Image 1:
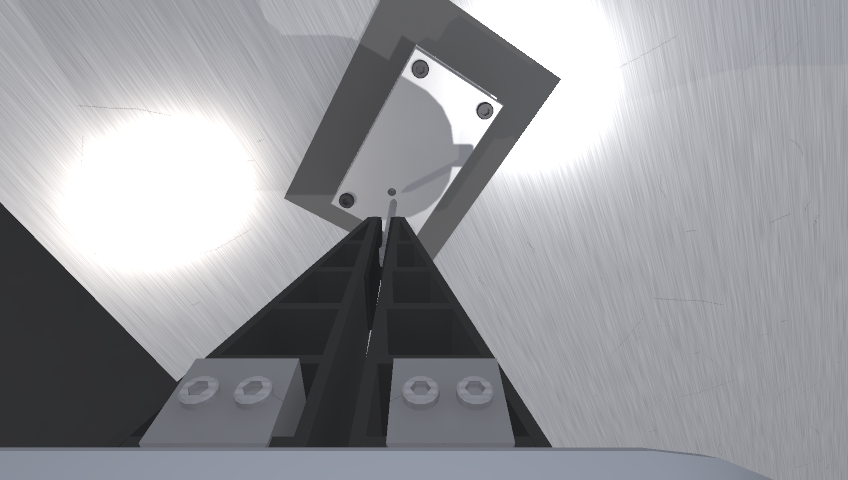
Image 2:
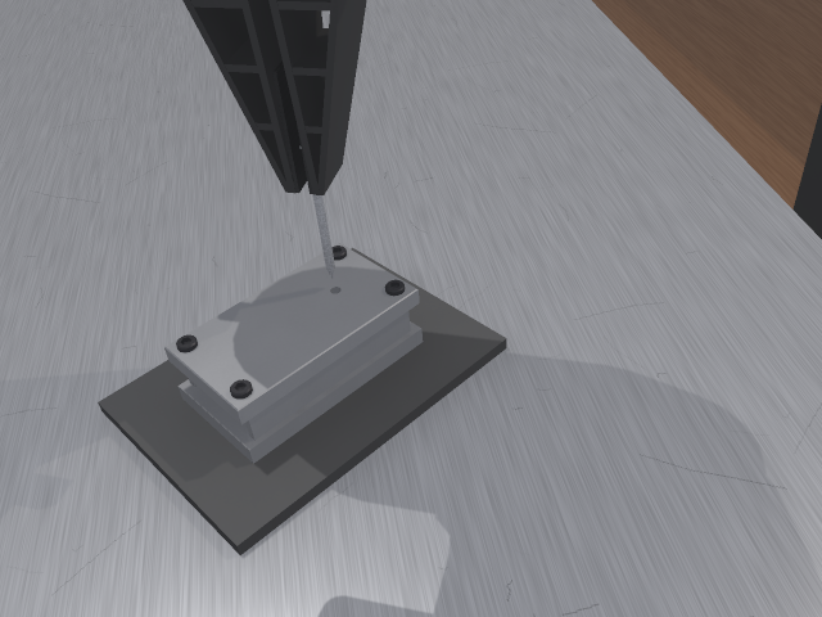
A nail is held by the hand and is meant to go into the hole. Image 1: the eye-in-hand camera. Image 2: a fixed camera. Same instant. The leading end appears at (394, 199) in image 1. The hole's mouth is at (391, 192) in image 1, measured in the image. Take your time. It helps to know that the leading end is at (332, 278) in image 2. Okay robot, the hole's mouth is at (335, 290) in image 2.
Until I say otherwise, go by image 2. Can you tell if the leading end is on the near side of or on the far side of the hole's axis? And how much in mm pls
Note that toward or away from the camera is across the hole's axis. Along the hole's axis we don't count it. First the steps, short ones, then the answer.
Image 2: leading end at (332, 278), hole at (335, 290)
Image 1: leading end at (394, 199), hole at (391, 192)
Let g be the gap along the axis, d the offset away from image 2's camera, and s the offset to the right in image 2
s ≈ -0.3 mm
In image 2 it looks 4.2 mm out along the axis: 0.78 g + 0.62 d = 4.2
In image 1 it looks 1.5 mm across the axis (right is positive): 0.59 d - 0.8 s = 1.5
Solving: g = 3.7 mm, d = 2.1 mm
Final answer: far side, 2.1 mm
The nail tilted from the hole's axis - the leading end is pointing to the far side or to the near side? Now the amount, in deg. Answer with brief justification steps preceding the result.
If it were straight, the nail would be seen about 53° from end-on
It's seen about 52° from end-on
Its tail end leans 53 - 52 = 1° to the near side, so its leading end points to the far side
Final answer: far side, 1°
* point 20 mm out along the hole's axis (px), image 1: (388, 210)
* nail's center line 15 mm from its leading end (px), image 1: (391, 212)
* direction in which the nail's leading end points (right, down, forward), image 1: [0.00, -0.45, 0.89]
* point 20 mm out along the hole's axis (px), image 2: (327, 242)
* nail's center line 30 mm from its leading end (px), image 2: (319, 203)
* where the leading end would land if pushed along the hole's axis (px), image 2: (333, 286)
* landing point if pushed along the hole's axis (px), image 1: (394, 195)
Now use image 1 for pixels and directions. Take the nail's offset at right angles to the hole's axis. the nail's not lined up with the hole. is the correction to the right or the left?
to the left
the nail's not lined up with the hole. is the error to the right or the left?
to the right
